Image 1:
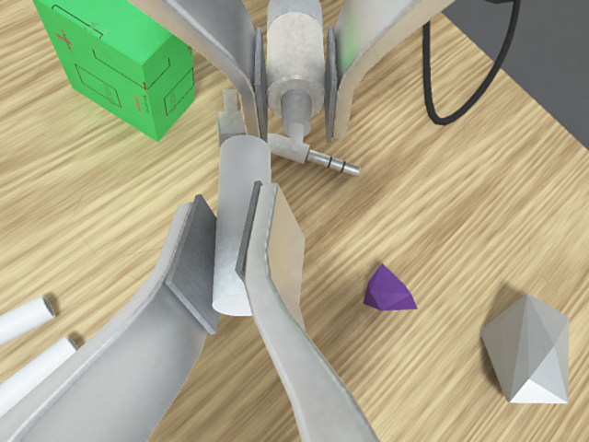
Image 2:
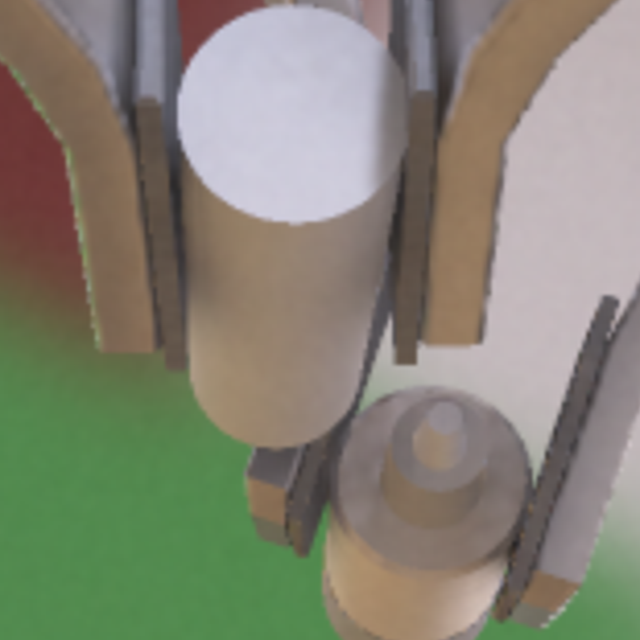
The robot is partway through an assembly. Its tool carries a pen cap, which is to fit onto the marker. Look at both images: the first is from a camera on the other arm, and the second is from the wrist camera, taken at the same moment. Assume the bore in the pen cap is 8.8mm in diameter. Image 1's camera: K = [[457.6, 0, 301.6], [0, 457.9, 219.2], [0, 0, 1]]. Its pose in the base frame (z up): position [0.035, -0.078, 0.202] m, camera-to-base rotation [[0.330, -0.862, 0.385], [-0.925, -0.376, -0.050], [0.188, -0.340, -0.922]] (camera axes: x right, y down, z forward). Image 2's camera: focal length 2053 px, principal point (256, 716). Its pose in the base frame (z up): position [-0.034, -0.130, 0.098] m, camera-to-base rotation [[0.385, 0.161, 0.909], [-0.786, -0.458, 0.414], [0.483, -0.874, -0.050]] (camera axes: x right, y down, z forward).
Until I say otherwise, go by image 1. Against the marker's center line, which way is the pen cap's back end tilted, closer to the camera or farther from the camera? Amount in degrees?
closer, 1°

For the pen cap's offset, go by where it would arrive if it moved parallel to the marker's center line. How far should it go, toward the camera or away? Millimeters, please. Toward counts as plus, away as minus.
+1 mm

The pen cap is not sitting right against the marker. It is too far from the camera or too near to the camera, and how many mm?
Too far from the camera, by 1 mm.

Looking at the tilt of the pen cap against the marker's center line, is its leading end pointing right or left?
left

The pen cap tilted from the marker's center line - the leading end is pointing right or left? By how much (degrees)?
left, 2°
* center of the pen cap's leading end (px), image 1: (245, 150)
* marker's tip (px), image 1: (296, 147)
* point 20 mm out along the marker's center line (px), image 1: (298, 226)
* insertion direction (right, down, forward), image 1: [-0.02, -0.86, 0.51]
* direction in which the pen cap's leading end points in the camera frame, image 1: [-0.05, -0.85, 0.52]
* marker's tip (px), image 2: (445, 418)
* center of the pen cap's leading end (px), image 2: (275, 368)
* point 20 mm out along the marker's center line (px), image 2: (470, 304)
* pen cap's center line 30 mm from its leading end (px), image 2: (290, 167)
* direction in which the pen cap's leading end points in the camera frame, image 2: [-0.02, 0.17, 0.99]
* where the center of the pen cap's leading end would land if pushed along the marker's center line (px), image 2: (275, 369)
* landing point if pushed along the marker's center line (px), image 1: (245, 149)

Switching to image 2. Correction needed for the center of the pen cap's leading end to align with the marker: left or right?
right

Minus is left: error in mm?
-11 mm
